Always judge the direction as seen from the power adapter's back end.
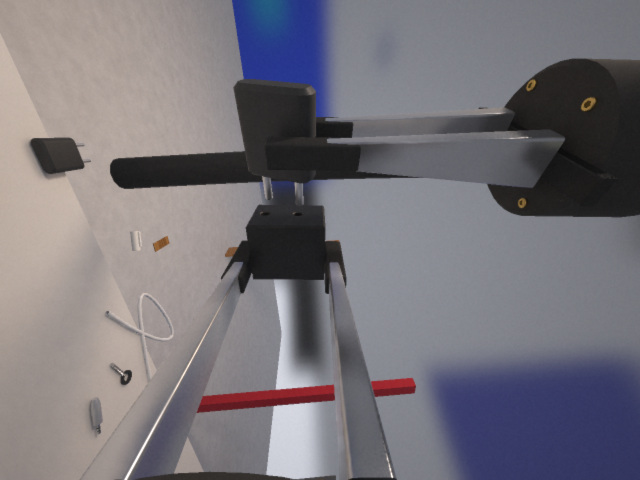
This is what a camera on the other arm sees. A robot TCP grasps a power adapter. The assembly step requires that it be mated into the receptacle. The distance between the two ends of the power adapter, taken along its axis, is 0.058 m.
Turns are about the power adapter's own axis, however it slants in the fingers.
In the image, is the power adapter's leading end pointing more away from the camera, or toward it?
away

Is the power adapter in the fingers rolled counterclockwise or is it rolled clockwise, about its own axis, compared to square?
clockwise
